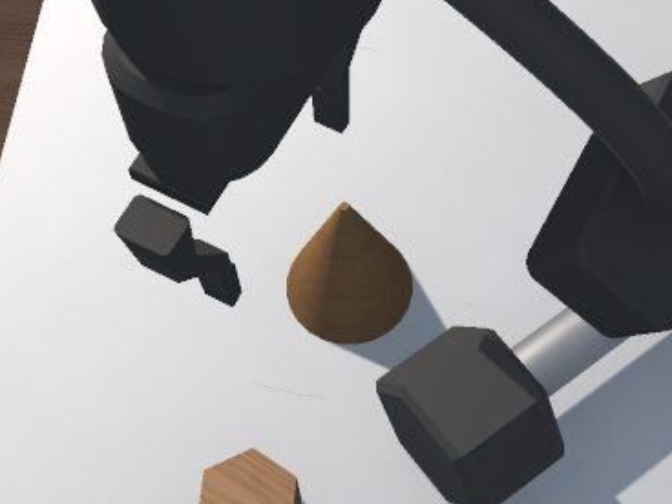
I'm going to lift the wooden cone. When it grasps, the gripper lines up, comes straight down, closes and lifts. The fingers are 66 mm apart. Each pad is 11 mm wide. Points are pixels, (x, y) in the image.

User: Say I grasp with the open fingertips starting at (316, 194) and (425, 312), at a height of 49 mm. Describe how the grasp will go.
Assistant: It's held firmly, and lifts cleanly.
